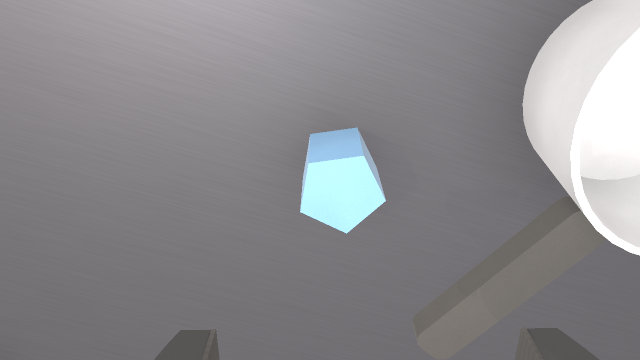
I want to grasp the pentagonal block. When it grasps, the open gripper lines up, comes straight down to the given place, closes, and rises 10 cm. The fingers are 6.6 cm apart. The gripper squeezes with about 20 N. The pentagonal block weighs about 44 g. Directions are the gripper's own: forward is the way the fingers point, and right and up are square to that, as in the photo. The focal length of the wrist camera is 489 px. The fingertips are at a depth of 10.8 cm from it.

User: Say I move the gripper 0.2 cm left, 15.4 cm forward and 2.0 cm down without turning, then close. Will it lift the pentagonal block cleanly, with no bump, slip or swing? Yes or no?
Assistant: Yes

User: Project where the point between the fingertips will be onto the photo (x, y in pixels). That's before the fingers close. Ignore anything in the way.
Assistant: [335, 167]
